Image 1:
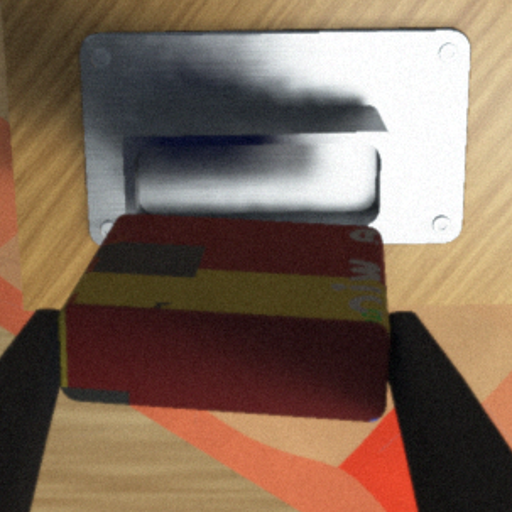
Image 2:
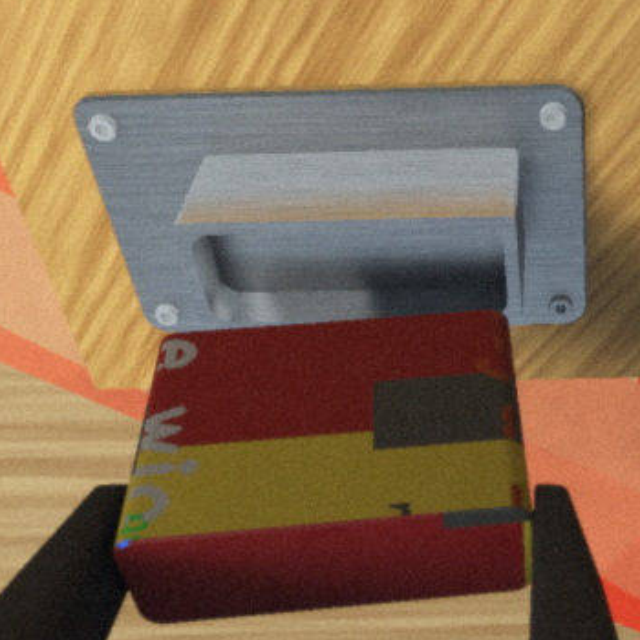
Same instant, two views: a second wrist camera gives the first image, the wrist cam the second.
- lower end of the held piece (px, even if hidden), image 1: (246, 260)
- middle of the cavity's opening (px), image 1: (258, 186)
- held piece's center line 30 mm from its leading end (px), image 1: (227, 334)
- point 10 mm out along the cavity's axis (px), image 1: (259, 203)
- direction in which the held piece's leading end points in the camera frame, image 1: [0.11, -0.25, 0.96]
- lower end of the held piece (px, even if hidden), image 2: (342, 362)
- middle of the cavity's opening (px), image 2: (353, 277)
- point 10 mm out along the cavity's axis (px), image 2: (344, 313)
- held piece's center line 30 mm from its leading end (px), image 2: (336, 511)
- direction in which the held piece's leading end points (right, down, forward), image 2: [-0.12, -0.68, 0.72]
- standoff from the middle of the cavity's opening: 28.0 mm
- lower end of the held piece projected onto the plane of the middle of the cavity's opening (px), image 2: (365, 254)
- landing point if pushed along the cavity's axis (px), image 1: (244, 207)
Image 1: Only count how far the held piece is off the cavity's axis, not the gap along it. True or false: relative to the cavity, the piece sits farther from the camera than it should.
True
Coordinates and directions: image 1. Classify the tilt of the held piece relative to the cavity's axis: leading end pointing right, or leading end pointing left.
right
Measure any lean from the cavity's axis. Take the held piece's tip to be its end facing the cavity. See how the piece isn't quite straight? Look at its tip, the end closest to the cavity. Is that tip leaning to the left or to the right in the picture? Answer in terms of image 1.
Right
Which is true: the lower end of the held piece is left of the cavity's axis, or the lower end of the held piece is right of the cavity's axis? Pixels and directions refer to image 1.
left
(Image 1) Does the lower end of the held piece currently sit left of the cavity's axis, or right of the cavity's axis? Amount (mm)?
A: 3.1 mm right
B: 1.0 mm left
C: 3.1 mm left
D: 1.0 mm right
C
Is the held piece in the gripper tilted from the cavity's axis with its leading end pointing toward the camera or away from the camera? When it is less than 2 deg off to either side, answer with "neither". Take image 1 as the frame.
neither
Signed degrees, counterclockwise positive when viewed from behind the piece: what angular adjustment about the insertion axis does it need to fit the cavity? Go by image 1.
+1.5
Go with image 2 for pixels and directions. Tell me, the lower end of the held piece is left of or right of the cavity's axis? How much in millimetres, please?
right, 1.3 mm
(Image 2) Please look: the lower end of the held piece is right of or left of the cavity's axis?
right
